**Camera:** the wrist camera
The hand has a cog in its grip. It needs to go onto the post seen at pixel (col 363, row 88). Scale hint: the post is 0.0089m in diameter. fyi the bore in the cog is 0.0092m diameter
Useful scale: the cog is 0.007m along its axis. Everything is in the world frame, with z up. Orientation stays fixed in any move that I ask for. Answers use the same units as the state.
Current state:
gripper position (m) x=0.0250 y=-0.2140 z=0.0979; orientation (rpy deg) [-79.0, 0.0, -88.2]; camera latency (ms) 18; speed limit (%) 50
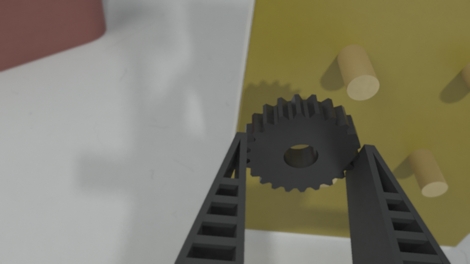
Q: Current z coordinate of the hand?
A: 0.0979
